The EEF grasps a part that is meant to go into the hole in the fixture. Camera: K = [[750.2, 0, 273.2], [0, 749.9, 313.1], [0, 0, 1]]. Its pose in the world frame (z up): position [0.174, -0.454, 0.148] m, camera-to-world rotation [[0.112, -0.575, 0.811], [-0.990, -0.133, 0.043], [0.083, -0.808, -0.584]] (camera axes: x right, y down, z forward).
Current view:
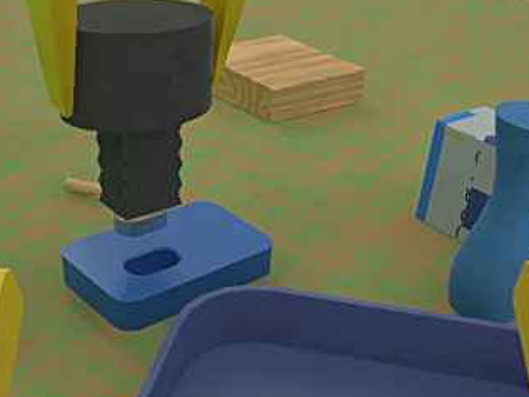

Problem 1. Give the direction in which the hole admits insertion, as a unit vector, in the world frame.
[0.00, 0.00, -1.00]
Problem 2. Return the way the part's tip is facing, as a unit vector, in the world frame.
[0.00, 0.00, -1.00]
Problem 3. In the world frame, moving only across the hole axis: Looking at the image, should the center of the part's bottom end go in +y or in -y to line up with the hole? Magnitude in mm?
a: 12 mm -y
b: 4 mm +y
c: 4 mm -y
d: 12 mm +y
c
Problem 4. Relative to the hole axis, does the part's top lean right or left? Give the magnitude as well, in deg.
0 degrees
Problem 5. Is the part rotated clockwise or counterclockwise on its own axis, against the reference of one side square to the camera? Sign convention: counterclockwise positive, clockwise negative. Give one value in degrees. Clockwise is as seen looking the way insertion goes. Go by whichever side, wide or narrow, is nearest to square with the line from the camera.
32
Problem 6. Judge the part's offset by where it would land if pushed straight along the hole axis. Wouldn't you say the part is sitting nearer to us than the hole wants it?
No
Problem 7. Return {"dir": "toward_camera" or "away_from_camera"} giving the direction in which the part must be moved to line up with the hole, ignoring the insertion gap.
{"dir": "toward_camera"}
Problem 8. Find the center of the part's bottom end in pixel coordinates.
[141, 225]
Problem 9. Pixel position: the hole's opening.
[152, 260]
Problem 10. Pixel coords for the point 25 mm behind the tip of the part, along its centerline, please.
[139, 155]
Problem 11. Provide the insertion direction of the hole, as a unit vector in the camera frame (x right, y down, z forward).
[-0.08, 0.81, 0.58]
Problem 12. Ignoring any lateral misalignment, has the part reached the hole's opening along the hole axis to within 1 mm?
no
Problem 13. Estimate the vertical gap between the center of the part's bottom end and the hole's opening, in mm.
11
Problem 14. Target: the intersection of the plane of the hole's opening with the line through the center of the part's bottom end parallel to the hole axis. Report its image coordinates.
[142, 253]
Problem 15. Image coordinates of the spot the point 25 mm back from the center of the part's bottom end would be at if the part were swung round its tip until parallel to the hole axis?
[139, 155]
